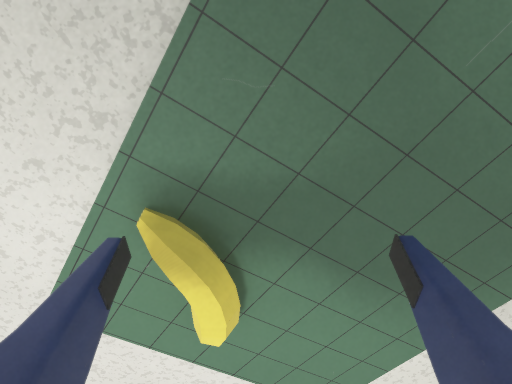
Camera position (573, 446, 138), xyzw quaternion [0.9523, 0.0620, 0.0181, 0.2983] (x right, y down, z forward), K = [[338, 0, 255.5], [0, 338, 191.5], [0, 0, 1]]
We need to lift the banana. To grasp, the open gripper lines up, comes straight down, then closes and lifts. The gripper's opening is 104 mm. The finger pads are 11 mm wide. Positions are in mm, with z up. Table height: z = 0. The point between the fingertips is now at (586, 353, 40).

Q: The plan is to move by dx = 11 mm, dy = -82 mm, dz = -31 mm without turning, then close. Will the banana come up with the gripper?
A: Yes.
